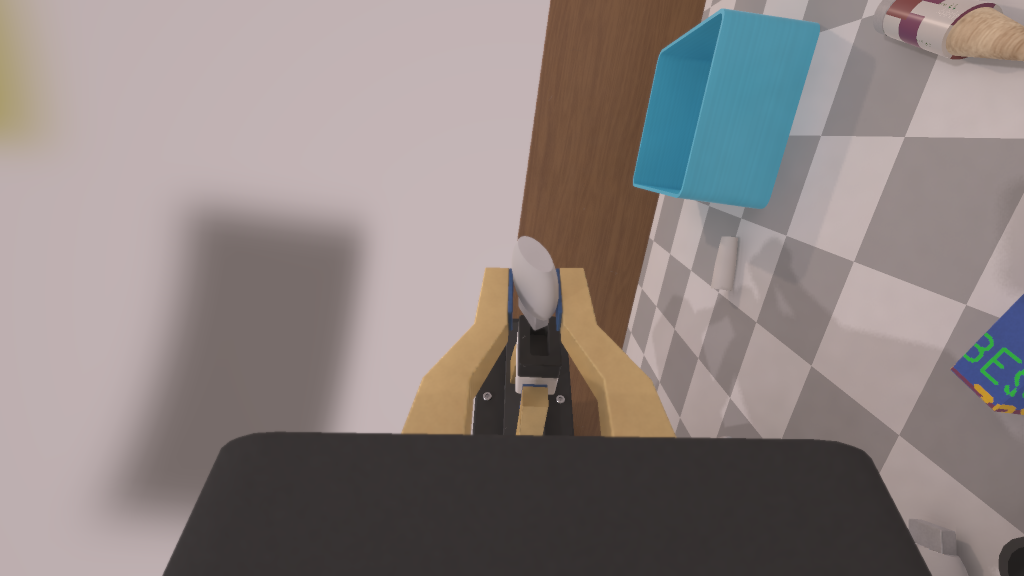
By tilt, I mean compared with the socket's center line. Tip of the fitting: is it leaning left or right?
Right.
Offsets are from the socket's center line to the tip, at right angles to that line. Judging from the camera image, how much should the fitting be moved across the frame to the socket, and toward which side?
4 mm toward the right
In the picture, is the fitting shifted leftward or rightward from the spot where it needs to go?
It's shifted leftward.
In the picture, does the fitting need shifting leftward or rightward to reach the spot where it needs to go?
It needs shifting rightward.
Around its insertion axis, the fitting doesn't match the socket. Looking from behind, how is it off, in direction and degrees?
Counter-clockwise by 27.3°
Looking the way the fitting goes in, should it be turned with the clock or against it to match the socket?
With it
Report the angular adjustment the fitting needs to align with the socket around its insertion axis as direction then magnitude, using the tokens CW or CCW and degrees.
CW 27.3
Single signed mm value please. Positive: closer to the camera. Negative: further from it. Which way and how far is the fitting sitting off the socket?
-1
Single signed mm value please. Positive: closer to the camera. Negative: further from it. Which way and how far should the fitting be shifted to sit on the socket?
1
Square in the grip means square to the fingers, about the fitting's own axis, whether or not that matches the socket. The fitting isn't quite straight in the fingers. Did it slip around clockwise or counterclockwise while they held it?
It slipped around counterclockwise, 27.3 degrees.
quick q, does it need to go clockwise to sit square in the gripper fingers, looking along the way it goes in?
yes
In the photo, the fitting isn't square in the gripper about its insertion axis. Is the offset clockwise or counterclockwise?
Counterclockwise
